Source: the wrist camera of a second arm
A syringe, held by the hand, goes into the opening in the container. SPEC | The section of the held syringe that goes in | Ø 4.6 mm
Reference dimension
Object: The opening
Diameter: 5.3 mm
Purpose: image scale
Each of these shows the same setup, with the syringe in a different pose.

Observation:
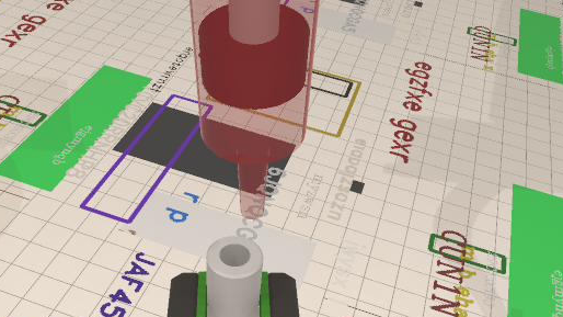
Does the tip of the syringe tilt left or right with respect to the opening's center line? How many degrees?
Right, 2 degrees
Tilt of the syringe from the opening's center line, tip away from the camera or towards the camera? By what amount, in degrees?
Away, 4 degrees
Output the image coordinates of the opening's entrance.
(234, 255)
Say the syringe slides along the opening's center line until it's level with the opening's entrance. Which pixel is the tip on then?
(249, 252)

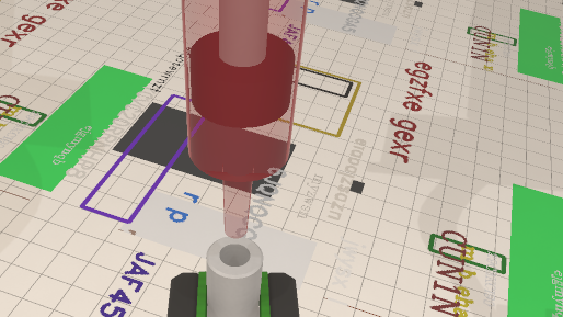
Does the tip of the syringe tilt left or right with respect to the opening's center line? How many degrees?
0 degrees
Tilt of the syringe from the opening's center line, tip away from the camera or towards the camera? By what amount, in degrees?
0 degrees
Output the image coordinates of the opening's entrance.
(234, 255)
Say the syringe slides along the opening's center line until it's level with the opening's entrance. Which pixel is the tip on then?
(234, 255)

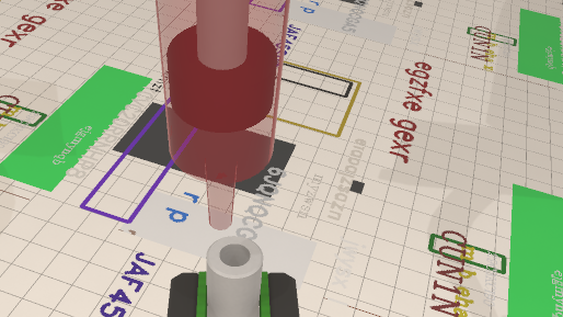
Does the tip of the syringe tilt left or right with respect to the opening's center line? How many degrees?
0 degrees
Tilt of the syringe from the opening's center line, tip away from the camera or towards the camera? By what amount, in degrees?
Away, 6 degrees
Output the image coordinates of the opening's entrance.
(234, 255)
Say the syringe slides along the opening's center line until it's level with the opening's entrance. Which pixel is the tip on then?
(220, 254)
